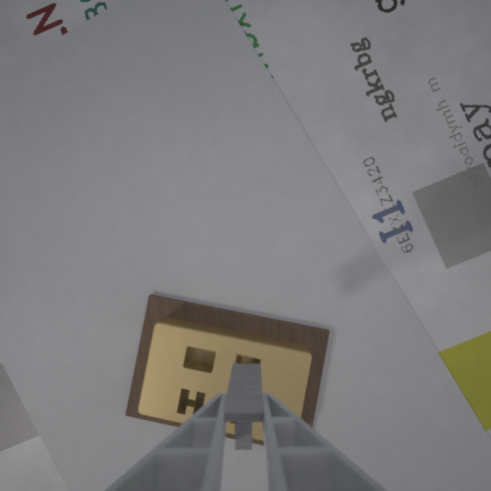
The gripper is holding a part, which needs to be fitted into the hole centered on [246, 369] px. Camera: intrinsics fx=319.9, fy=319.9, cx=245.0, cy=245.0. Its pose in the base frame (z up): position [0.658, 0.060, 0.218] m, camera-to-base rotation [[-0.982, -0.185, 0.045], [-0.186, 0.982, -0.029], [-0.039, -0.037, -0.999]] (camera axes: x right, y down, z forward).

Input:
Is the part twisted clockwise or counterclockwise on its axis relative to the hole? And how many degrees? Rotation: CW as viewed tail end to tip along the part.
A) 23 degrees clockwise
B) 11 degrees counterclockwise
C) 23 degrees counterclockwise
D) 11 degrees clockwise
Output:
B

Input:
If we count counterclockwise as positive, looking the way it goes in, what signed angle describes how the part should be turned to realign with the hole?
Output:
-11°

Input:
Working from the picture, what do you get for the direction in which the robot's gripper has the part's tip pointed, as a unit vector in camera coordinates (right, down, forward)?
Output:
[0.03, 0.00, 1.00]

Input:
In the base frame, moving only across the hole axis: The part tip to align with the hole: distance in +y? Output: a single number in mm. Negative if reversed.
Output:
11

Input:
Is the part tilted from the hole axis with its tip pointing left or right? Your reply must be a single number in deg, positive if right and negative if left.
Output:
-1

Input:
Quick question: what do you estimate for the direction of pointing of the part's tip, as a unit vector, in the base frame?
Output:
[0.01, -0.04, -1.00]

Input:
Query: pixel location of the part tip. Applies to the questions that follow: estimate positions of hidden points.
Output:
(246, 377)

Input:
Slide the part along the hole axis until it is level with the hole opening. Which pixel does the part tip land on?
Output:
(249, 350)

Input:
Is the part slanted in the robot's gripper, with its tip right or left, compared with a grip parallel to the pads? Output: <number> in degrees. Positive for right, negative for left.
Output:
2

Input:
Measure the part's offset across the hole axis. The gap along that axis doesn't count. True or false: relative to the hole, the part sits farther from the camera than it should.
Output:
False

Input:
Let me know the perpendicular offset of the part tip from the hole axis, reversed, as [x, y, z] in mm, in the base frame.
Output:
[-0.4, 11.4, 0.0]

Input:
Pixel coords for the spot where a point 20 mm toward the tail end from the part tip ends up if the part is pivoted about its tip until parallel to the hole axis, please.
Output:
(245, 395)

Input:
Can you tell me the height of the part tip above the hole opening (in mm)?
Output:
44

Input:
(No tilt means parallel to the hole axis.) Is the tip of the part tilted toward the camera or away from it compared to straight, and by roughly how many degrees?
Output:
Toward the camera, 2°
